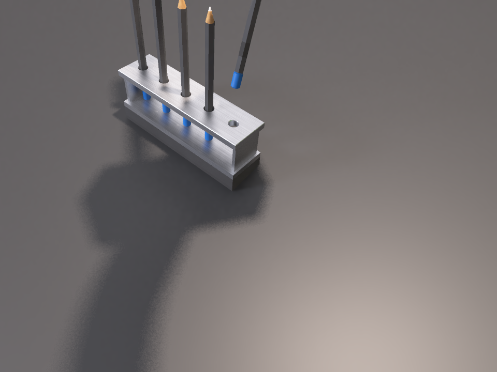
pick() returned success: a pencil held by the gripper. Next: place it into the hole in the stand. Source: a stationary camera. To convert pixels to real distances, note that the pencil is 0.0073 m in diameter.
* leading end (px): (235, 87)
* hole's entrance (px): (233, 123)
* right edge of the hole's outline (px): (238, 123)
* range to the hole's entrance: 34.7 cm
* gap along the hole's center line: 34.2 mm
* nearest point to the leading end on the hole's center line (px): (235, 89)
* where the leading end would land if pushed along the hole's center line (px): (232, 121)
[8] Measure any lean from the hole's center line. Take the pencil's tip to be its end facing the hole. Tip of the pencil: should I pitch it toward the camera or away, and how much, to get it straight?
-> Away, 19°
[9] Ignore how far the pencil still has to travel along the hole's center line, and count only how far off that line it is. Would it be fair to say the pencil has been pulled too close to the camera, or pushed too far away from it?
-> pushed
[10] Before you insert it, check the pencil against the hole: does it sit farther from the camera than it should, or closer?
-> Farther
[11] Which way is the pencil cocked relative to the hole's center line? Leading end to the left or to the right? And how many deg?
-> left, 10°
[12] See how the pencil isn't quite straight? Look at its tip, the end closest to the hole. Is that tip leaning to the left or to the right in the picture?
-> Left
